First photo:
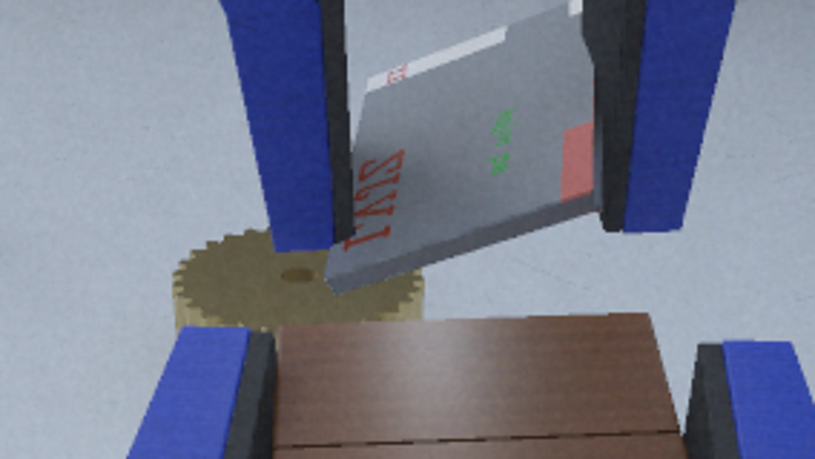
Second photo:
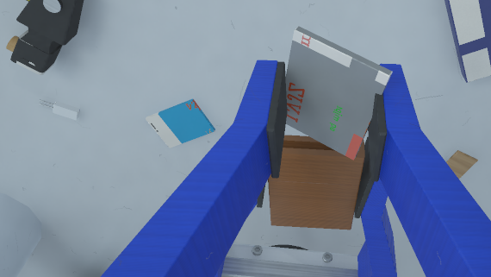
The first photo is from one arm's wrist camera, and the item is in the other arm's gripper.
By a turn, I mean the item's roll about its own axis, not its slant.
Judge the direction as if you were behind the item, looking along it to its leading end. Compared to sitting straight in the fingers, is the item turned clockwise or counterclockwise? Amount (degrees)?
clockwise, 25.4°
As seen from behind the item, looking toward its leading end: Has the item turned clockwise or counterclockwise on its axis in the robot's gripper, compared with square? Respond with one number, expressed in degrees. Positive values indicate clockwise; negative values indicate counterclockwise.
+25.4
